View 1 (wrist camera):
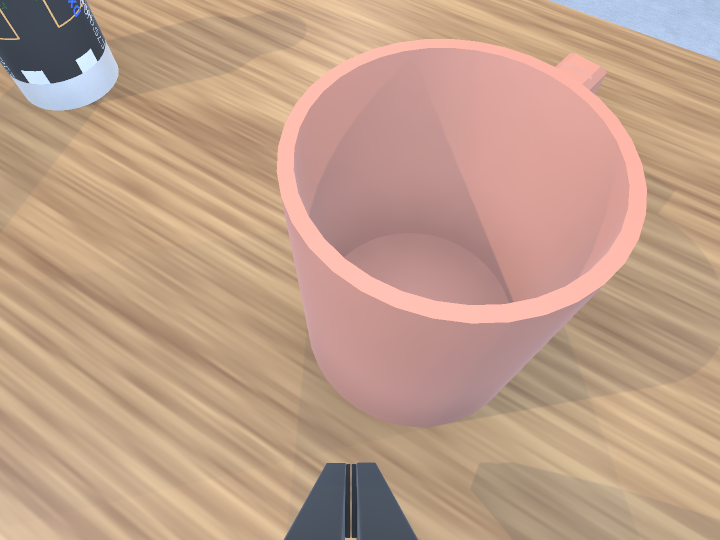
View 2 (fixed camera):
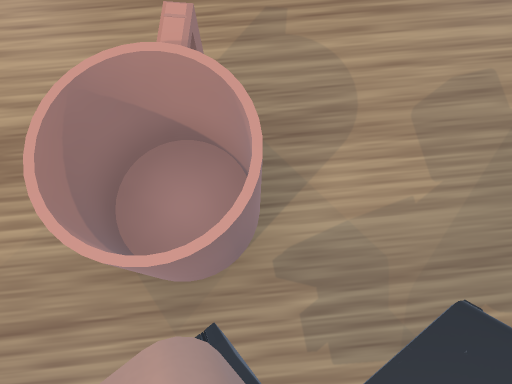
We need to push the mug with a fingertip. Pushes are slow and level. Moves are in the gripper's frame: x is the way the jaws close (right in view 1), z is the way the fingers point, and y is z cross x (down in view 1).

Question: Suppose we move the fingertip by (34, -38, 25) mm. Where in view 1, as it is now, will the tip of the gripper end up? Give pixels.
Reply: (480, 289)

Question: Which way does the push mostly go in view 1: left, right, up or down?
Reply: up

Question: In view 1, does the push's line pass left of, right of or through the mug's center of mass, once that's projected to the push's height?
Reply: Right of it

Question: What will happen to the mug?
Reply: It slides, and turns counterclockwise by about 20° (seen from above).

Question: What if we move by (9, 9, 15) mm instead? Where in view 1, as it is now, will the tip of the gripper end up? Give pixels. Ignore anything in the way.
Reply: (387, 485)

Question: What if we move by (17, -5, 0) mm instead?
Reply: (431, 457)

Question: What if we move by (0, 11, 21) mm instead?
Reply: (351, 480)

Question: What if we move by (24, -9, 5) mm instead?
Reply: (457, 428)

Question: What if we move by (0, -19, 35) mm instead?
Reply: (351, 354)

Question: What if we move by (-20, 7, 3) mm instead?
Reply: (260, 504)
